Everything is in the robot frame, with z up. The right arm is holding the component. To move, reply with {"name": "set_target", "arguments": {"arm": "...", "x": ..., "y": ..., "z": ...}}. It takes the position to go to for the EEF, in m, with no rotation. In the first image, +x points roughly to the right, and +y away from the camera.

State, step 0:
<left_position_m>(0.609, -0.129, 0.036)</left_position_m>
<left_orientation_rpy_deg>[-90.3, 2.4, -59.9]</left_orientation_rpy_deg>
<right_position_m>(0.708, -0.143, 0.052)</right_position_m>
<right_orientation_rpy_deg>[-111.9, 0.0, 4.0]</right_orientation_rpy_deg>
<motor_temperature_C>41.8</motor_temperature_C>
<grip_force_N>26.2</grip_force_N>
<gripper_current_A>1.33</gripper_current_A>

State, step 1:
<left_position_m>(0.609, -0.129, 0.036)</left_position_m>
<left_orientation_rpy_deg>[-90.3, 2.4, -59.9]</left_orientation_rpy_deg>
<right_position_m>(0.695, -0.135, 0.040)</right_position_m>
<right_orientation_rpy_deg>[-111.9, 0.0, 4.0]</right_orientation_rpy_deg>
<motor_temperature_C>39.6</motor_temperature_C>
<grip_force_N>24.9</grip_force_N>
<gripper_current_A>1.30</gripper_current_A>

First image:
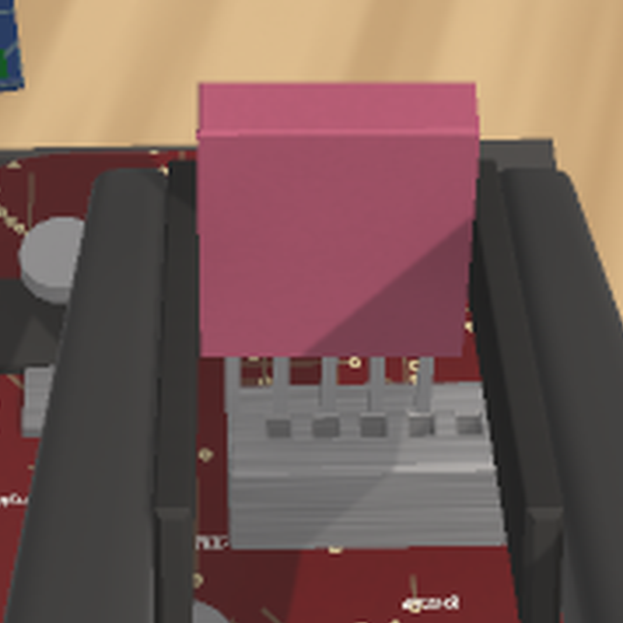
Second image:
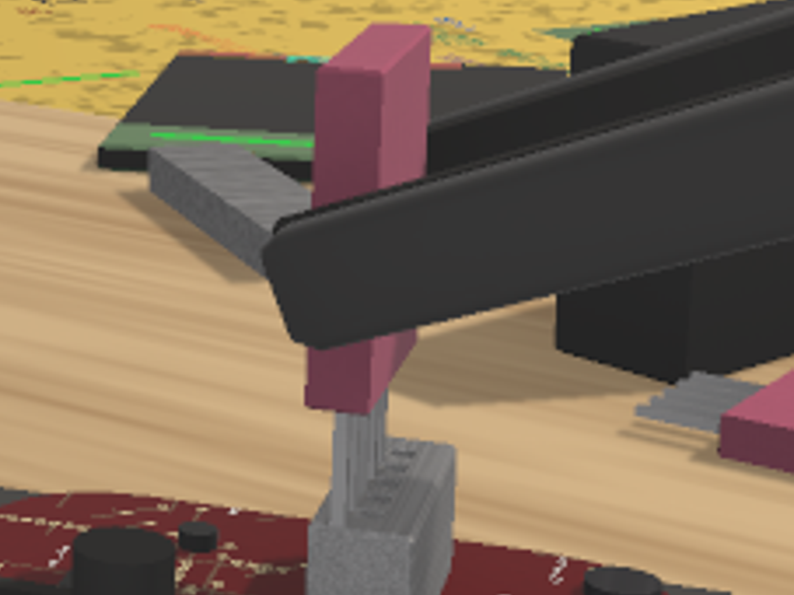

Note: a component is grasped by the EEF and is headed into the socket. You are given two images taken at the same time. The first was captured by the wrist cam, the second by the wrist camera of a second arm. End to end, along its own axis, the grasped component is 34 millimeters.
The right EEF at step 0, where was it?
(0.708, -0.143, 0.052)

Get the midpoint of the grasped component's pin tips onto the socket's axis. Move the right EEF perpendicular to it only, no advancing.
{"name": "set_target", "arguments": {"arm": "right", "x": 0.698, "y": -0.136, "z": 0.040}}

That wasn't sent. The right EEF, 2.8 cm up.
{"name": "set_target", "arguments": {"arm": "right", "x": 0.695, "y": -0.135, "z": 0.068}}
